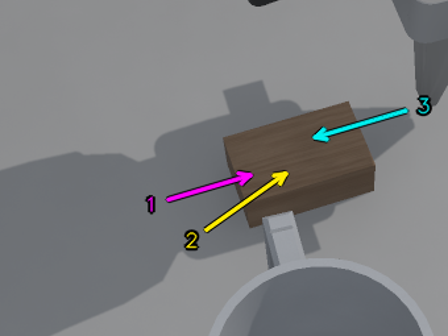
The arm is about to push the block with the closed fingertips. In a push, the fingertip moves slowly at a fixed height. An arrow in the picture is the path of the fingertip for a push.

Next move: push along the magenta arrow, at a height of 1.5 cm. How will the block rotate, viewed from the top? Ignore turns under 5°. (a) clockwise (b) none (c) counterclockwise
b
